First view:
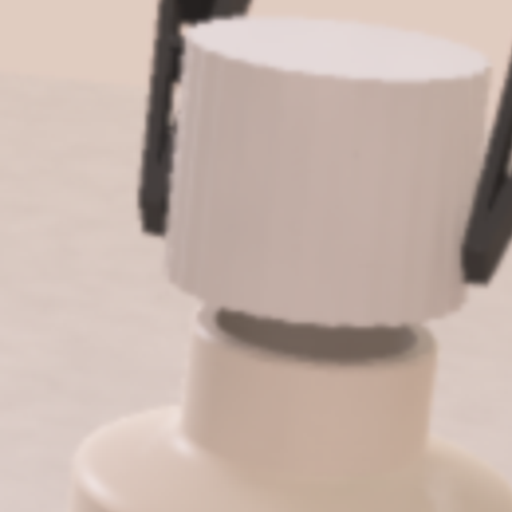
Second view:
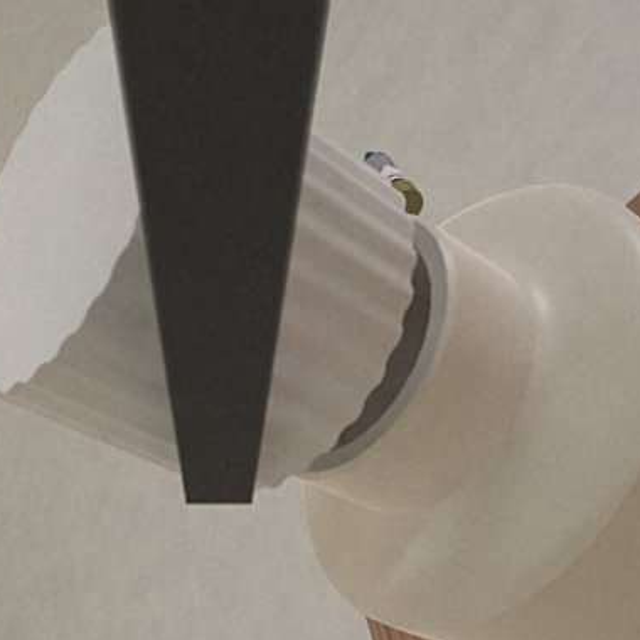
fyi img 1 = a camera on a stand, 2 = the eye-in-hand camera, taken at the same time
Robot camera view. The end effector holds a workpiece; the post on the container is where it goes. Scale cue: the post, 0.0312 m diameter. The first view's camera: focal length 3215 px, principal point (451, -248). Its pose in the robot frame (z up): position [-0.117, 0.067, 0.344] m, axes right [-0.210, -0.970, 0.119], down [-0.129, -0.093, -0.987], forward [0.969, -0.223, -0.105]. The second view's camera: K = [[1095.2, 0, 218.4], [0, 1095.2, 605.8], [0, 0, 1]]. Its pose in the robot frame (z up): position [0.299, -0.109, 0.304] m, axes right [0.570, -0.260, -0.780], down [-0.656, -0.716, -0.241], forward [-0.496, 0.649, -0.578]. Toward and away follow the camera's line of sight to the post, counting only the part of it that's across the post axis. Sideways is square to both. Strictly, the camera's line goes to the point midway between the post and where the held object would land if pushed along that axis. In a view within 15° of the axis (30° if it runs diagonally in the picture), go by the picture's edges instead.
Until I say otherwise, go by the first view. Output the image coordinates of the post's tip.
(315, 327)
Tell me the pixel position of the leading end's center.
(314, 283)
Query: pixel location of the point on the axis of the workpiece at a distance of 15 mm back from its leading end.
(327, 164)
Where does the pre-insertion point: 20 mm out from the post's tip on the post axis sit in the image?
(334, 171)
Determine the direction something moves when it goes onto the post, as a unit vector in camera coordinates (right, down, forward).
[-0.12, 0.99, 0.11]
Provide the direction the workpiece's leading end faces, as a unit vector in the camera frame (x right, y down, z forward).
[-0.11, 0.99, 0.09]
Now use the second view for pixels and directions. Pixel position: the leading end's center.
(285, 332)
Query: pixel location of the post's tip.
(343, 344)
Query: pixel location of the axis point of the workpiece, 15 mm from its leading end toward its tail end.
(177, 273)
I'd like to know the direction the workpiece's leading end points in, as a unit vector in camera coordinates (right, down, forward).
[0.77, 0.26, 0.58]
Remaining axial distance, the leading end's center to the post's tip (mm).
6 mm
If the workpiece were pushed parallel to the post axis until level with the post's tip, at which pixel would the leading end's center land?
(327, 354)
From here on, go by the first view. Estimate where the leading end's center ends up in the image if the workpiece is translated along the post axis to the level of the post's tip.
(309, 332)
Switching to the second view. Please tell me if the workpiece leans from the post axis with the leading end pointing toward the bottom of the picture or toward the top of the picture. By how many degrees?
1° down
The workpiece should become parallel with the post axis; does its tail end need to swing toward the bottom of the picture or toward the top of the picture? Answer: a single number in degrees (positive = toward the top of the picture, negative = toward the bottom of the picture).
-1
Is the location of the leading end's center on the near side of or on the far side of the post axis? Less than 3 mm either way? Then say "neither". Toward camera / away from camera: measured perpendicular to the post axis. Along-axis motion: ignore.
neither
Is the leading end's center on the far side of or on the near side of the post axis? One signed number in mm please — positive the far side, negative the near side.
2
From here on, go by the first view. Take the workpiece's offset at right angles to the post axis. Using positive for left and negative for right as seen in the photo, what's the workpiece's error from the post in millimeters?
+1 mm
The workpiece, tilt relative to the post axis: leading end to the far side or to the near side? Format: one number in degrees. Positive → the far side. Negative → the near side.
-1
